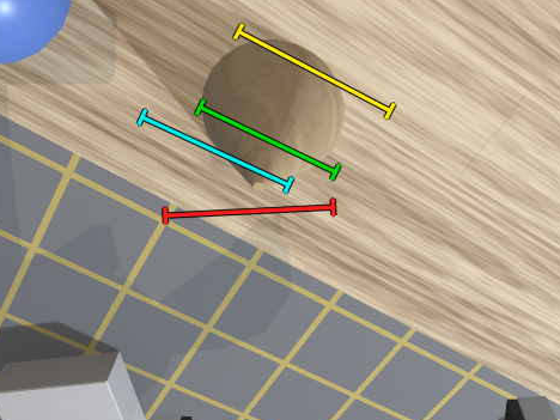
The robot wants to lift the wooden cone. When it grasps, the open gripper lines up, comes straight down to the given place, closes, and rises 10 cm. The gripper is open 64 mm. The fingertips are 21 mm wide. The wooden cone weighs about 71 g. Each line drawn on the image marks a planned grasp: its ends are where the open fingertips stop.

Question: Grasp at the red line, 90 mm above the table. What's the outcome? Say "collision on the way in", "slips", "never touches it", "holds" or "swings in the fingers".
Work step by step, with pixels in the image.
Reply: Open fingertips: [165, 215] and [333, 207]
Way in: clear.
Between the pads: nothing. They close 5 mm short of it.
Answer: never touches it
